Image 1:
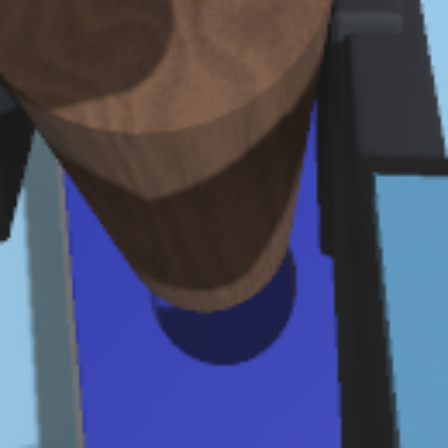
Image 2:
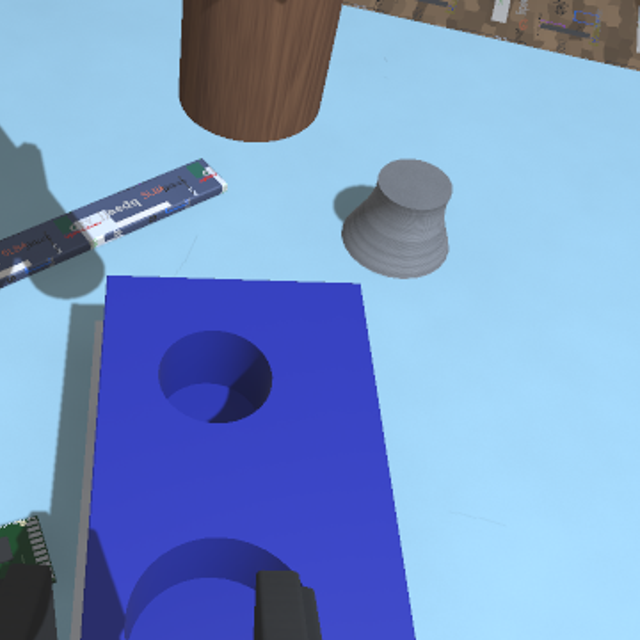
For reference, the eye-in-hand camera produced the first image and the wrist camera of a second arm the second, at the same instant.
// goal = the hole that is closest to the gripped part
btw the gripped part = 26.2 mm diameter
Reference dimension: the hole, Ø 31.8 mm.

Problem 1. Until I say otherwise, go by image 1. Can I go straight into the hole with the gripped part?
Yes. It's lined up and straight, so guide it straight in.
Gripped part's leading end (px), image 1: (204, 212)
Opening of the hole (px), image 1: (222, 279)
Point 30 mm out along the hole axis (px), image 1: (219, 260)
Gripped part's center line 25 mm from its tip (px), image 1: (198, 180)
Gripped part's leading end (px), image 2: (249, 96)
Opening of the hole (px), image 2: (215, 375)
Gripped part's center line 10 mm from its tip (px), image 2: (256, 44)
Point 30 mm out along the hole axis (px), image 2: (225, 303)
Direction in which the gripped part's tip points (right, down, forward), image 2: [-0.04, 0.53, 0.84]
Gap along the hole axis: 87.8 mm
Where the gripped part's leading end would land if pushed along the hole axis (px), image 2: (212, 376)
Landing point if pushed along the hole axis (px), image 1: (219, 283)
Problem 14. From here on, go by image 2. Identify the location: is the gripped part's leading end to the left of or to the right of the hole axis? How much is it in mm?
0.7 mm left
